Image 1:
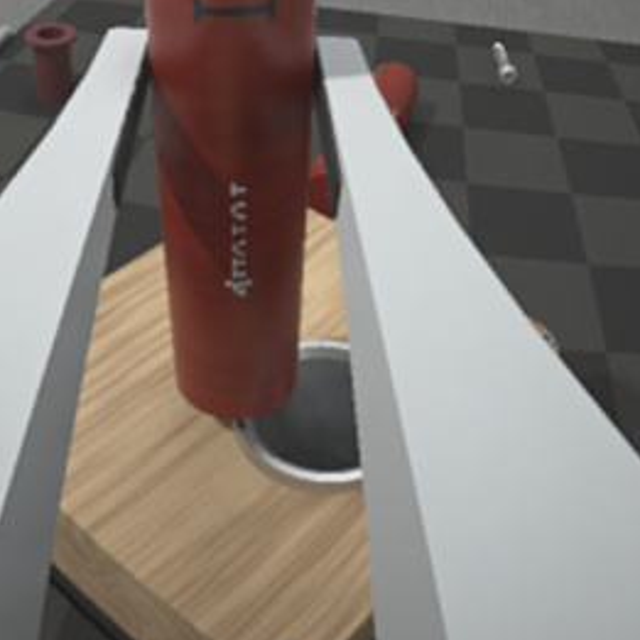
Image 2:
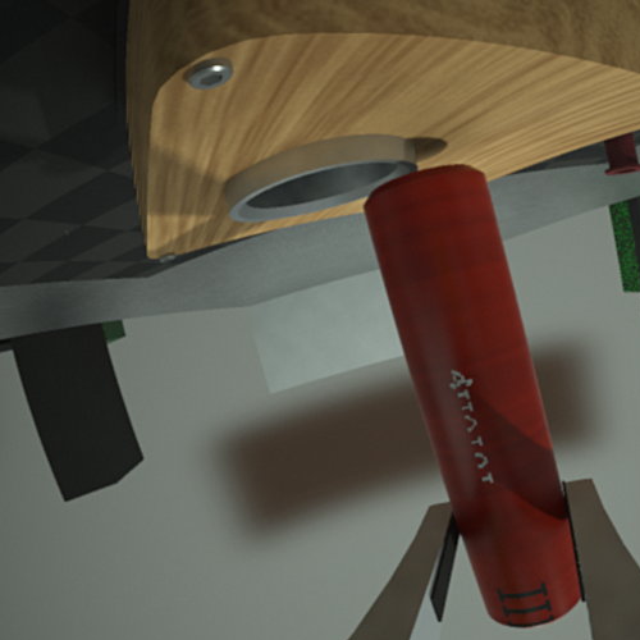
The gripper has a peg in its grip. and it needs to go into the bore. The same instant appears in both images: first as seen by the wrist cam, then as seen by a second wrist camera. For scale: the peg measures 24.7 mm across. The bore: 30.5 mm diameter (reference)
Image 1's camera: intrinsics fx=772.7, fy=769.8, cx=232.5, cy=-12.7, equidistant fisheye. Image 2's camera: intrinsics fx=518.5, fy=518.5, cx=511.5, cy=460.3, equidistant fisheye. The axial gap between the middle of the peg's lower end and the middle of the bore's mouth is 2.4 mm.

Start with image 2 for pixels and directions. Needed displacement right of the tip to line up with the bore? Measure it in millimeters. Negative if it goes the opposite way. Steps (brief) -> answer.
Tip at (421, 181), bore at (323, 192)
Gap along the axis ≈ 2.4 mm
Pushed straight in, it lands at (419, 170)
Its miss has a component of 98.1 px right
Scale that way ≈ 5.17 px/mm
Offset = 98.1 / 5.17 = 19.0 mm
=> -19.0
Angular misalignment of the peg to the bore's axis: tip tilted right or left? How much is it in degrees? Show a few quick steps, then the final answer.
Tip at (421, 181)
50 mm back along its center line: (484, 416)
If it were straight, that would be at (473, 418)
The difference has a component of 11.2 px right
At about 4.77 px/mm, that's 11.2 / 4.77 = 2.3 mm
Its back end leans asin(2.3 / 50) = 3° that way, so its tip points left
=> 3° left
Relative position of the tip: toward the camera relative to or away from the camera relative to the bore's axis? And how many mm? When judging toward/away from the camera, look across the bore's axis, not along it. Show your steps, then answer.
Image 2: tip at (421, 181), bore at (323, 192)
Image 1: tip at (236, 378), bore at (326, 406)
Let g be the gap along the axis, d the offset away from image 2's camera, and s the offset to the right in image 2
s ≈ 19.0 mm
In image 2 it looks 2.1 mm out along the axis: 0.98 g + 0.22 d - 0.02 s = 2.1
In image 1 it looks 2.4 mm out along the axis: 0.61 g + 0.79 d + 0.02 s = 2.4
Solving: g = 2.4 mm, d = 0.7 mm
=> 0.7 mm away
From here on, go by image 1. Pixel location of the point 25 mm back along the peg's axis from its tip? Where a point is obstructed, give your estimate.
(235, 294)
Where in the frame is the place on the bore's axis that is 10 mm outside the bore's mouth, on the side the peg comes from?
(332, 376)
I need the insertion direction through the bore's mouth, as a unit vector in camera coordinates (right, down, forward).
[-0.04, 0.93, 0.37]
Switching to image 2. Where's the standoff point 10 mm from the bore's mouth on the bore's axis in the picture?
(333, 240)
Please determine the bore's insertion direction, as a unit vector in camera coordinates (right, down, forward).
[-0.19, -0.91, -0.36]
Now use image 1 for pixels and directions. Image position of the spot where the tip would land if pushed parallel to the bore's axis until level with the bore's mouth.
(236, 385)
